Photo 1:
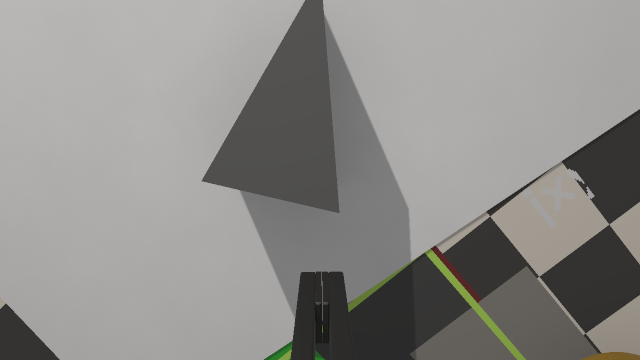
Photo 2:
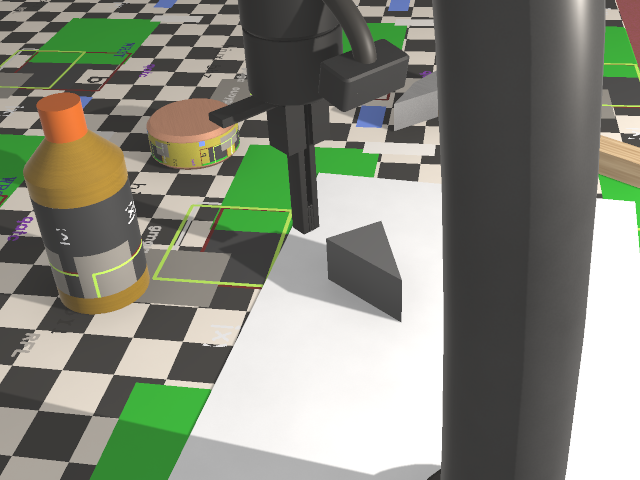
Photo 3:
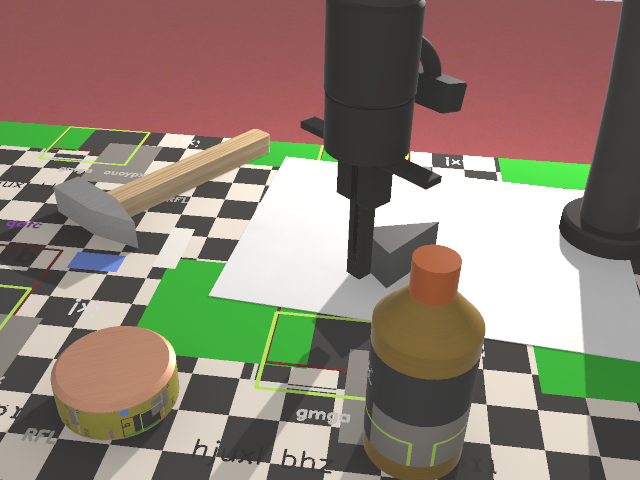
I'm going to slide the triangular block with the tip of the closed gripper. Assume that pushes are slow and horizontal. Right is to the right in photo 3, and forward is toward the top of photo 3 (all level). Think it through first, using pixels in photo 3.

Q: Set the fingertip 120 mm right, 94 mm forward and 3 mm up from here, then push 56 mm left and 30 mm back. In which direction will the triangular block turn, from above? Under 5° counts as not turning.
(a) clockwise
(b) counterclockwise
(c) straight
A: Center of mass: [395, 251]
Path: [479, 214] to [424, 230]
Looking along the push, its line passes 1 mm right of the center of mass.
That leaves almost no lever to turn it.
Answer: c
